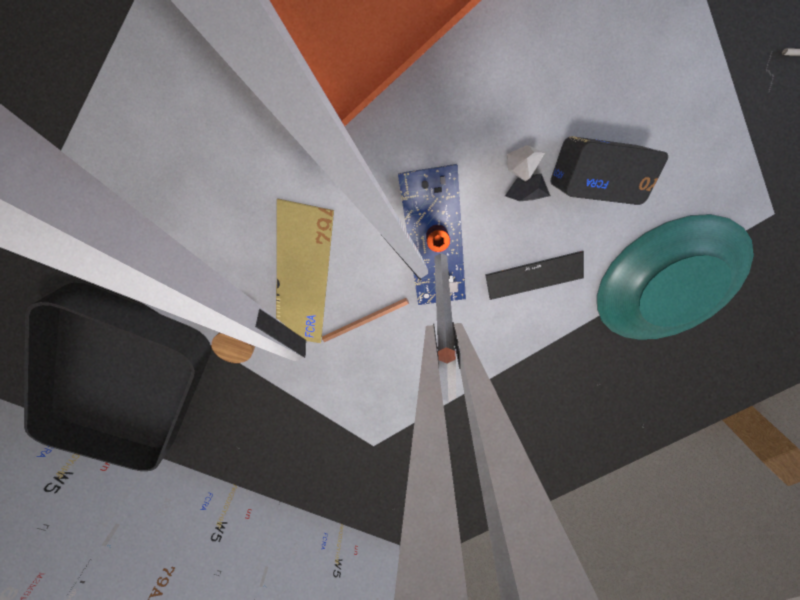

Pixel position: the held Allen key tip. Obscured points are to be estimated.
[440, 258]
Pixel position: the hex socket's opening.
[438, 241]
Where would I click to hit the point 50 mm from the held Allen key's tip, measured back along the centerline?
[444, 317]
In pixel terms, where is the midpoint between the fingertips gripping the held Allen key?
[443, 330]
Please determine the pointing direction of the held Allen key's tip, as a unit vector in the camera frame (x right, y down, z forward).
[0.04, -0.68, 0.73]
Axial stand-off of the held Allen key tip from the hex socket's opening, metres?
0.023 m
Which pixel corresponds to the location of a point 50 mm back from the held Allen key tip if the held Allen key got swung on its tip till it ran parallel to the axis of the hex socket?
[450, 303]
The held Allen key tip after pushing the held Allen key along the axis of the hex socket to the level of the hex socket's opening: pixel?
[437, 243]
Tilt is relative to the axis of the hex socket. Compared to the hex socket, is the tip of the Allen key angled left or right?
Right.
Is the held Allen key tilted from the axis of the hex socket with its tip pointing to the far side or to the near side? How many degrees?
Near side, 10°
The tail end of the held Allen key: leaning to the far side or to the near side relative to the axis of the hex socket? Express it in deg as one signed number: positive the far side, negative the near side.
+10
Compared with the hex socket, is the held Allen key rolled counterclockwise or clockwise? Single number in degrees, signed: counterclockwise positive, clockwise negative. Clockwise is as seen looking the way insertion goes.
-3
